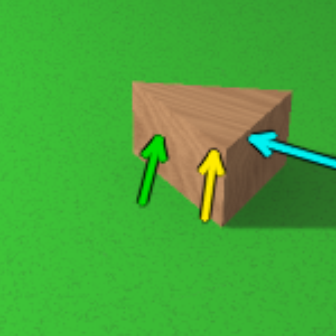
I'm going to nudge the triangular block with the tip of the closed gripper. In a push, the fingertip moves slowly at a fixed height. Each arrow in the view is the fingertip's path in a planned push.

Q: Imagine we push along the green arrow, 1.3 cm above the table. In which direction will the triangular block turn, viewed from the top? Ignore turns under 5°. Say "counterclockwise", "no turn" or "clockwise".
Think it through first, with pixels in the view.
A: The push goes from [142, 202] to [158, 139].
In the view, it goes mostly up.
The center of mass is at [214, 143]. Projected to the push's height, it's at [213, 156].
The push's line passes left of the center of mass.
Pushing up, left of the center of mass, turns it clockwise.
Answer: clockwise
